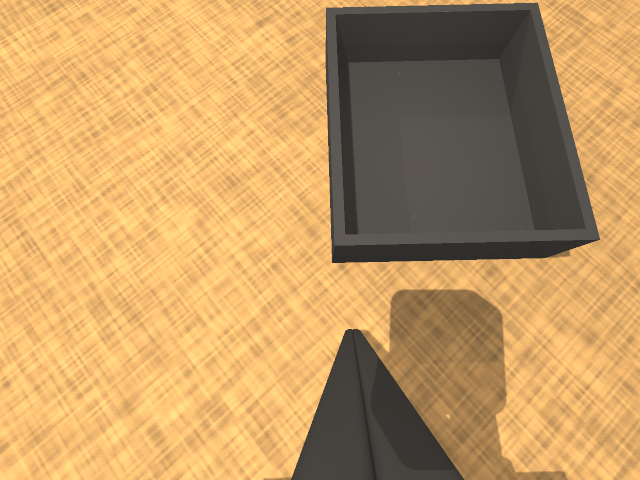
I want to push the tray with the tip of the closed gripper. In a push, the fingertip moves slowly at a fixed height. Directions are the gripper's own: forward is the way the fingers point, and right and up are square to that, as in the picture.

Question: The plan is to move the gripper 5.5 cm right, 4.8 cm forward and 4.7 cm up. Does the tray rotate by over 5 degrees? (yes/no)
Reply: yes

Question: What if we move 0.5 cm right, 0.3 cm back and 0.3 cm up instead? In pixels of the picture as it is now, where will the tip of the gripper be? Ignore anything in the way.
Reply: (366, 332)

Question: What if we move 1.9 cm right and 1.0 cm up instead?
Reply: (408, 310)

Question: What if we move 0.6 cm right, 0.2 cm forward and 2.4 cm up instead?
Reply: (372, 274)

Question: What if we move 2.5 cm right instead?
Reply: (420, 330)
